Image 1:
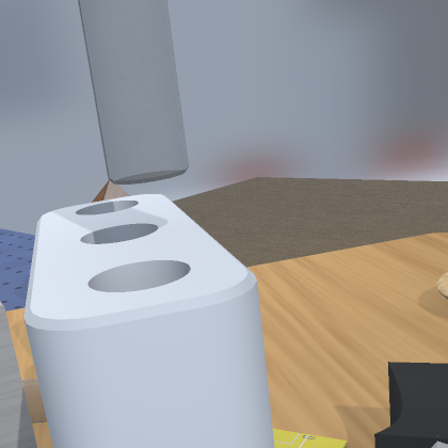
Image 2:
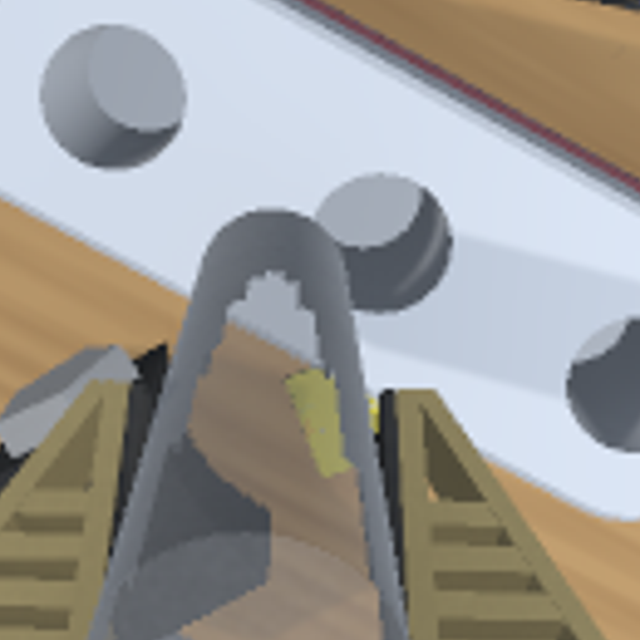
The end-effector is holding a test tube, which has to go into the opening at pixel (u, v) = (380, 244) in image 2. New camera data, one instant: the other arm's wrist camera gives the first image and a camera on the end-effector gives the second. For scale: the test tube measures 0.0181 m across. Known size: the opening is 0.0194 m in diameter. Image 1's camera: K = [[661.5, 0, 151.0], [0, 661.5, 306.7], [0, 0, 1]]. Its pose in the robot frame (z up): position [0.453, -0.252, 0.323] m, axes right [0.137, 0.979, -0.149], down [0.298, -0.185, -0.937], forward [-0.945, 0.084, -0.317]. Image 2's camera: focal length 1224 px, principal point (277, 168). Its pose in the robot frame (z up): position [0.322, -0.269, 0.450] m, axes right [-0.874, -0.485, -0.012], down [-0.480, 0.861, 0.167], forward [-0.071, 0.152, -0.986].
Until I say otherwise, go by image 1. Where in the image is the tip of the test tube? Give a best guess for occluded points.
(149, 177)

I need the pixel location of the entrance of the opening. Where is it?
(119, 233)

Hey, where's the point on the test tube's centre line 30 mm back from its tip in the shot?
(127, 32)

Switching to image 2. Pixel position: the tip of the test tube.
(272, 278)

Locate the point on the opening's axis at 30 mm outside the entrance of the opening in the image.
(399, 306)

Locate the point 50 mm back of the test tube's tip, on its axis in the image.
(263, 431)

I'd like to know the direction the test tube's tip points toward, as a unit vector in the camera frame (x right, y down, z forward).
[0.01, -0.17, 0.99]

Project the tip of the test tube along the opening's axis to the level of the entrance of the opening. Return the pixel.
(274, 252)

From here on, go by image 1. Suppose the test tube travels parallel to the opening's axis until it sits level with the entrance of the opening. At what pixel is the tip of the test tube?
(158, 237)

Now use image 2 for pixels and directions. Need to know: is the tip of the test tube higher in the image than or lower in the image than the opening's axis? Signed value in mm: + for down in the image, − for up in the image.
1.2

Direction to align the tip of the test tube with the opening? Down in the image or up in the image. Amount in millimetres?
up, 1.2 mm

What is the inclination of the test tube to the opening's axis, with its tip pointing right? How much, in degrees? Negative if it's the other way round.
0
